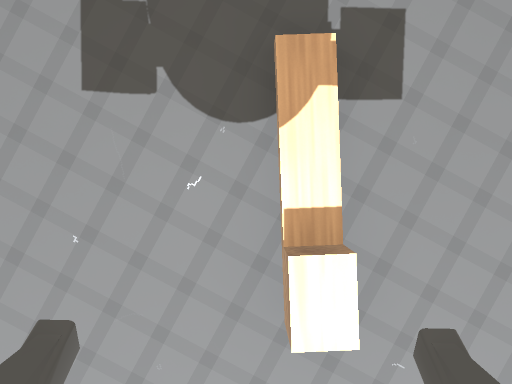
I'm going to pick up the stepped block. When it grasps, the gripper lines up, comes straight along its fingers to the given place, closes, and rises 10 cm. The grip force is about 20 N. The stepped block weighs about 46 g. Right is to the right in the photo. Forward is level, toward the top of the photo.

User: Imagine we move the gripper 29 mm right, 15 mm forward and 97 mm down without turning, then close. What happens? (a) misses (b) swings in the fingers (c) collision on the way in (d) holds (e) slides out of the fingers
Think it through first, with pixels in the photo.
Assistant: Open fingertips: (226, 228) and (402, 232)
Their height above the table: 20 mm
Way in: clear.
The fingers overlap it by 23 mm from their tips.
Width at the pads: 27 mm
Once gripped, the pads press on it head-on.
Weight: about 46 g
Center of mass: (312, 222)
The pads can hold that.
Answer: d

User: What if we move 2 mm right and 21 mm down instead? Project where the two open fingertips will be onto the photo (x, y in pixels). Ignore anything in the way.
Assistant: (114, 309) and (395, 315)

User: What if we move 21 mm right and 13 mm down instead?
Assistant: (177, 317) and (475, 324)

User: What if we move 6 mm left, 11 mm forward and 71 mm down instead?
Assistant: (132, 244) and (334, 249)

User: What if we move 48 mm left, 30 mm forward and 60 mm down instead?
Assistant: (7, 196) and (224, 201)

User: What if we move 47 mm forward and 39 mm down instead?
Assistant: (123, 145) and (372, 151)

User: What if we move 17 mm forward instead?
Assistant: (77, 262) and (415, 270)

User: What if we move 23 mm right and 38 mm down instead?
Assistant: (196, 294) and (444, 300)
